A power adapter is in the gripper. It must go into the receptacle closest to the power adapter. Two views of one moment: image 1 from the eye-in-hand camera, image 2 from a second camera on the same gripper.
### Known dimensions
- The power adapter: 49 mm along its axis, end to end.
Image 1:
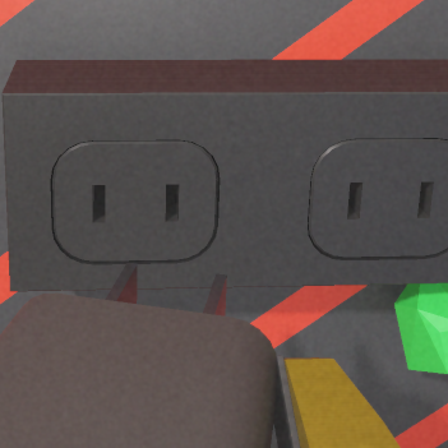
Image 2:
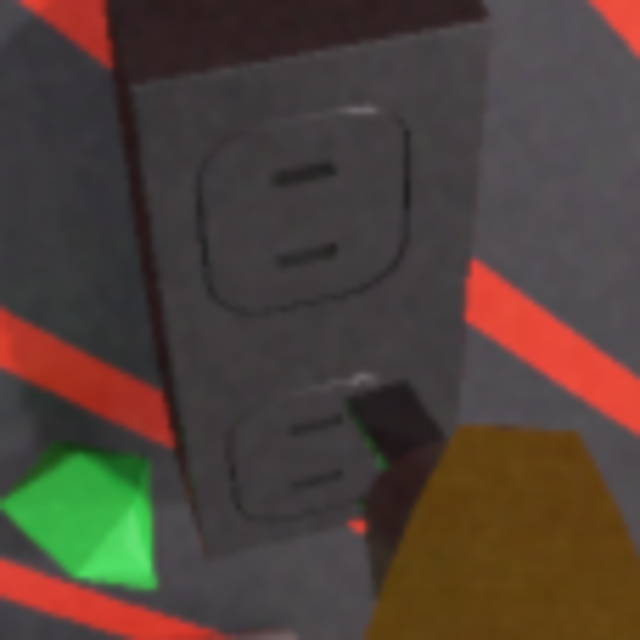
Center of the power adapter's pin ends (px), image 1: (176, 288)
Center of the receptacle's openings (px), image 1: (135, 203)
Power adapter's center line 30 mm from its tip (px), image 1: (117, 425)
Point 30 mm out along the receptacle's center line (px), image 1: (142, 299)
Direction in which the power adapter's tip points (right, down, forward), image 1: [0.23, -0.21, 0.95]
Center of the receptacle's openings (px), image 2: (306, 216)
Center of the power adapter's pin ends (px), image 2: (381, 443)
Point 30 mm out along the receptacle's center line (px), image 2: (394, 439)
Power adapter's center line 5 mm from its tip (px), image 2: (400, 474)
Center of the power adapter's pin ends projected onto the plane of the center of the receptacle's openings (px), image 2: (305, 248)
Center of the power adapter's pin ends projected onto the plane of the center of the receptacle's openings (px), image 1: (164, 204)

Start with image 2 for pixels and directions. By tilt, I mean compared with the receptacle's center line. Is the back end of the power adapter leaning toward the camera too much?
Yes

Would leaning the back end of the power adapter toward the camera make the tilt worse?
Yes

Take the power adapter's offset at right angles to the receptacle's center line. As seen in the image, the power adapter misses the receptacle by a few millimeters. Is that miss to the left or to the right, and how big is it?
To the left, 1 mm

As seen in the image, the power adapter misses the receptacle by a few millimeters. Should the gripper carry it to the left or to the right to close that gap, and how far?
To the right, 1 mm

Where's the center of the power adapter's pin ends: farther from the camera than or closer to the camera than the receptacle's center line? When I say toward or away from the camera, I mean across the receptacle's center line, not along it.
Farther

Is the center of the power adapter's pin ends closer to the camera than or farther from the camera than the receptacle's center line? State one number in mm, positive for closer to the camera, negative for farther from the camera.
-5

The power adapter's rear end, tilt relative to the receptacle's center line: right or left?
Right

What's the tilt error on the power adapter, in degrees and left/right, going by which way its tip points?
7° left

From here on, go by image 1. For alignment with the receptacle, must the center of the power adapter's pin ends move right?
No

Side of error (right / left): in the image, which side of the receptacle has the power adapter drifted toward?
Right

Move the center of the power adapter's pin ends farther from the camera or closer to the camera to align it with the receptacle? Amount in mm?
Closer, 1 mm

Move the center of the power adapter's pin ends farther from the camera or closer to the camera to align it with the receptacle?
Closer
